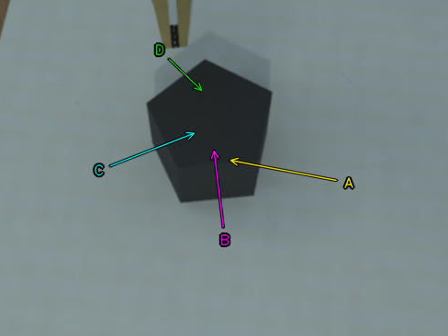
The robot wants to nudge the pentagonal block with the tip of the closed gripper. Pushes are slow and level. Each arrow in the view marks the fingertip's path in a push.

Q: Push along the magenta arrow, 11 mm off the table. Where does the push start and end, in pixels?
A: From [223, 227] to [214, 151]

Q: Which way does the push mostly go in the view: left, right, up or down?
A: up

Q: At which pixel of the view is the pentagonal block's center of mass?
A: [211, 135]

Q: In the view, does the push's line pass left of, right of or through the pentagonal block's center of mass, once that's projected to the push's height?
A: Through it

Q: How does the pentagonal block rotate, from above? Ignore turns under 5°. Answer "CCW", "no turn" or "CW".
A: no turn
